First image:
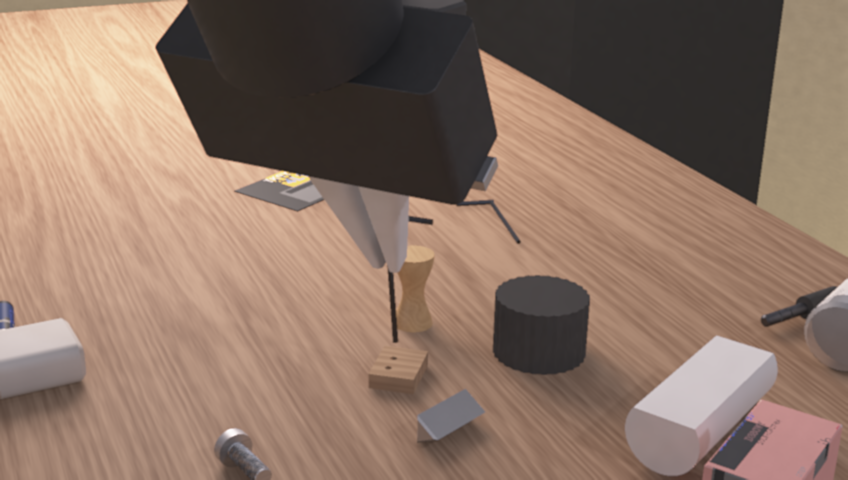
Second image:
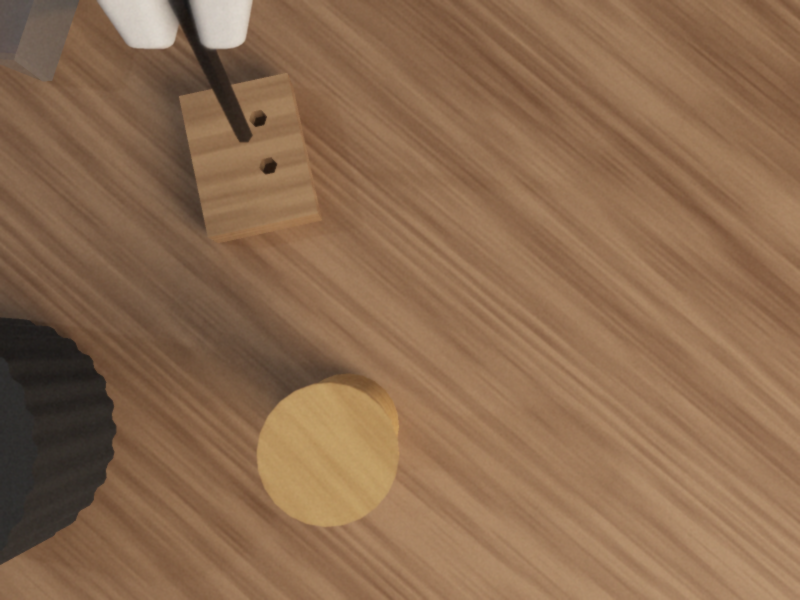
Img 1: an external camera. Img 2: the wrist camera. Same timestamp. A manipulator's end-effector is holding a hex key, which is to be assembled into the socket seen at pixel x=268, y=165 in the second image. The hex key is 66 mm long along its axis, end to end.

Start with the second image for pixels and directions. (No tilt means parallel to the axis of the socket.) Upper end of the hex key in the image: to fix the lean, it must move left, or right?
left
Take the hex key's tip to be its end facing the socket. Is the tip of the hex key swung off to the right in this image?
No.
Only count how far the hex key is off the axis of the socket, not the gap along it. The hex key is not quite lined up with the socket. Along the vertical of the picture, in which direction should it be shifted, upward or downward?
Downward
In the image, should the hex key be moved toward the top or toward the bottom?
Bottom
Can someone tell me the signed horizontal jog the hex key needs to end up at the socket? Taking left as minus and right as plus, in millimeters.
+2 mm
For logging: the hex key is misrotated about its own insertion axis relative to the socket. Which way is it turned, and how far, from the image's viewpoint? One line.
clockwise 12 degrees
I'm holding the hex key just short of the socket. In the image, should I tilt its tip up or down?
Up
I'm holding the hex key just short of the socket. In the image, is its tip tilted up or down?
Down
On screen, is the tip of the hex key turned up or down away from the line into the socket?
down
